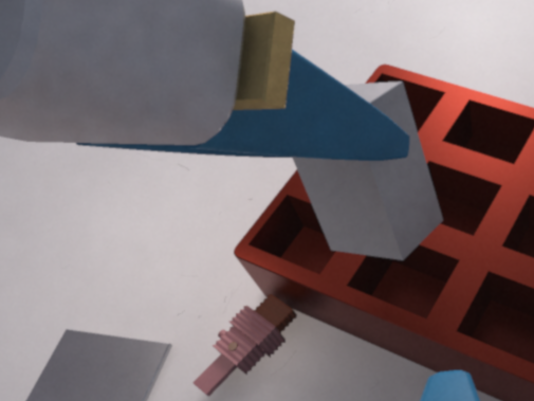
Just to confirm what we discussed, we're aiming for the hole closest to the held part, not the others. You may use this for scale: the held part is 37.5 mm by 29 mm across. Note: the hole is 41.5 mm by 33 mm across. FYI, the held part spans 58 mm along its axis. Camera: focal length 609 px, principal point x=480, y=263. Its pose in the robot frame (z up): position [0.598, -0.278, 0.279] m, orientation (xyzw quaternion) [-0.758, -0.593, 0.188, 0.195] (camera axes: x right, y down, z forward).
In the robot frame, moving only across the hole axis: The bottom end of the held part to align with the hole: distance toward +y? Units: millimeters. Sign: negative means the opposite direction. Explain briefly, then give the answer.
Move to the right ≈ 1.7 mm, along [-0.11, 0.99, 0.00]
Move away from the viewer ≈ 1.9 mm, along [-0.99, -0.11, 0.00]
y: 1.7 × 0.99 + 1.9 × -0.11 = 1.5 mm
So: 1.5
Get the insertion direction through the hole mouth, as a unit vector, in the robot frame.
[0.00, 0.00, -1.00]
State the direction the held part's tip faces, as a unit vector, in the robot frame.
[0.45, 0.07, -0.89]
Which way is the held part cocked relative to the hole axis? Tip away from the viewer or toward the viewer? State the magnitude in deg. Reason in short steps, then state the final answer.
If it were straight, the held part would be seen about 36° from end-on
It's seen about 63° from end-on
Its top leans 63 - 36 = 27° away from the viewer, so its tip points toward the viewer
So: 27° toward
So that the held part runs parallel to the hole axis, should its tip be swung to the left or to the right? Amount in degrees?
1° left
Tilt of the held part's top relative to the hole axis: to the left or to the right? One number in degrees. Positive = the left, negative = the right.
1
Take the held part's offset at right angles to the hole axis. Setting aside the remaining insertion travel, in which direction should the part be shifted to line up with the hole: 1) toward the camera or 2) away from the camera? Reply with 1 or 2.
2
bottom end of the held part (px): x=387, y=235
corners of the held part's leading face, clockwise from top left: x=331, y=250, x=373, y=214, x=443, y=220, x=403, y=260
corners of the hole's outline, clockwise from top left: x=382, y=230, x=459, y=260, x=426, y=318, x=346, y=285
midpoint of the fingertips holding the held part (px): x=360, y=146
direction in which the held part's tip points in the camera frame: [0.22, 0.82, 0.53]
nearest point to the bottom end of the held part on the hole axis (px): x=390, y=231
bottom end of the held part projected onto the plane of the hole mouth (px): x=401, y=277
